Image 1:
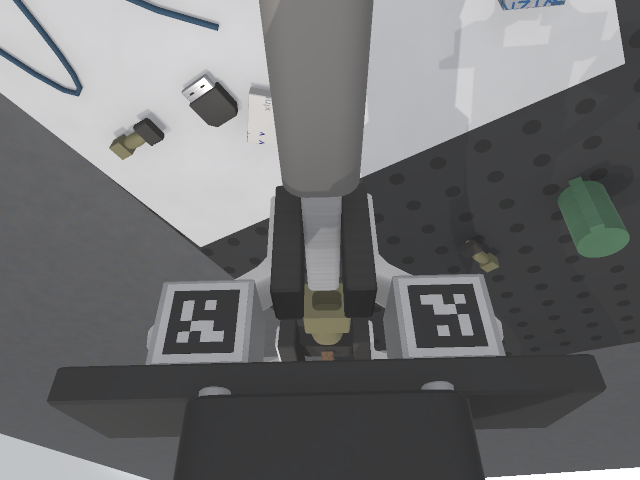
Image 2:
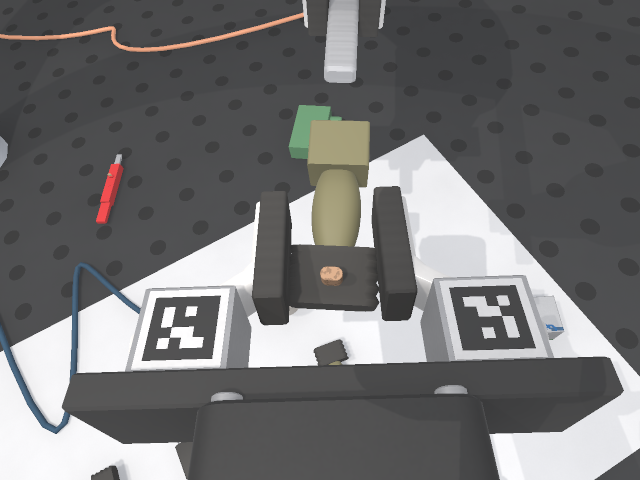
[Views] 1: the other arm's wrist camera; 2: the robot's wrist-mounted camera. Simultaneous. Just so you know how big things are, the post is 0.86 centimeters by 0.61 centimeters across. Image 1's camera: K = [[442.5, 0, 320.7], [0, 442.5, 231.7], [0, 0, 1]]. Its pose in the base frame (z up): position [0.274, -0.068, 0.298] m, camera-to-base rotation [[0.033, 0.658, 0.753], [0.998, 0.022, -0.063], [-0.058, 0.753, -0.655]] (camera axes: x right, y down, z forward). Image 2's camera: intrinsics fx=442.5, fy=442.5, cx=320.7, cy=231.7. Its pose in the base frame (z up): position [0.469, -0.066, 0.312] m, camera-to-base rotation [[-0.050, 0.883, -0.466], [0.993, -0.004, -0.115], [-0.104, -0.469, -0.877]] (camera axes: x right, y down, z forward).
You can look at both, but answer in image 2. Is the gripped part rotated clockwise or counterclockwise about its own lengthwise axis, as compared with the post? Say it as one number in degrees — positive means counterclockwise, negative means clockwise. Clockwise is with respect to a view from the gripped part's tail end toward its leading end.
1
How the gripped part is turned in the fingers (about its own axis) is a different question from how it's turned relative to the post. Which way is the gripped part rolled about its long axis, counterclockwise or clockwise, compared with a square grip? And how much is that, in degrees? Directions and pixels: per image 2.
Counterclockwise, 1°
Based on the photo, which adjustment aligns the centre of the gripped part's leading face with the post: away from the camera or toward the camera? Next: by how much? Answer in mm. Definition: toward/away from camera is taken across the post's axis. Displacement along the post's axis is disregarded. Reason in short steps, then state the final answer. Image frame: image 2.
Image 2: leading end at (340, 133), post at (339, 77)
Image 1: leading end at (326, 300), post at (323, 282)
Let g be the gap along the axis, d the offset away from image 2's camera, and s the offset to the right in image 2
s ≈ 1.0 mm
In image 2 it looks 13.7 mm out along the axis: 0.74 g + 0.67 d = 13.7
In image 1 it looks 5.7 mm out along the axis: 0.5 g - 0.87 d - 0.03 s = 5.7
Solving: g = 16.1 mm, d = 2.7 mm
Answer: Toward, 2.7 mm
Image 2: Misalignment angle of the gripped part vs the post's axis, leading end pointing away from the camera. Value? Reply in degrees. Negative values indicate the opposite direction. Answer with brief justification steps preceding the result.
If it were straight, the gripped part would be seen about 54° from end-on
It's seen about 58° from end-on
Its tail end leans 58 - 54 = 4° away from the camera, so its leading end points toward the camera
Answer: -4
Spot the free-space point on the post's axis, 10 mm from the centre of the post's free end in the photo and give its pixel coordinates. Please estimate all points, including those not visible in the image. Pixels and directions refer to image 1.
(323, 299)
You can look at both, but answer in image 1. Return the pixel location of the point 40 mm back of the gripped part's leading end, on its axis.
(327, 342)
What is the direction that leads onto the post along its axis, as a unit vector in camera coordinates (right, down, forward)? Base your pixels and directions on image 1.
[-0.02, -0.59, -0.80]
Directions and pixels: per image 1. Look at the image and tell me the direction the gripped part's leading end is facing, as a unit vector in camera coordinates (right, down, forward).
[-0.01, -0.54, -0.84]
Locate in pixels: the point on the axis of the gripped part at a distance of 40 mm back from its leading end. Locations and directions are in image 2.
(332, 285)
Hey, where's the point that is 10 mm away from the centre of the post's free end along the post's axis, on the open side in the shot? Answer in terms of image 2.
(338, 107)
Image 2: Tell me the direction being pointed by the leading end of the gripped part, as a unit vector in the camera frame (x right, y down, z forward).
[0.06, -0.94, 0.33]
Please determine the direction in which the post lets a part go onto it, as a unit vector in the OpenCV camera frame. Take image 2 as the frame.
[0.06, -0.92, 0.39]
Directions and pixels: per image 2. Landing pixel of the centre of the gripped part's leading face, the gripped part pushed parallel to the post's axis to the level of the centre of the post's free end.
(343, 84)
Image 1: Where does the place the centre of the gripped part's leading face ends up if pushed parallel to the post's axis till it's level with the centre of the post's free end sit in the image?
(326, 273)
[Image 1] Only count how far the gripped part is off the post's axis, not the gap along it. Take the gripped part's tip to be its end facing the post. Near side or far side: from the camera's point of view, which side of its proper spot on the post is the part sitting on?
Far side
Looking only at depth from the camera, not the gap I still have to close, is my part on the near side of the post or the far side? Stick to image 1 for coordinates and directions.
It's on the far side.
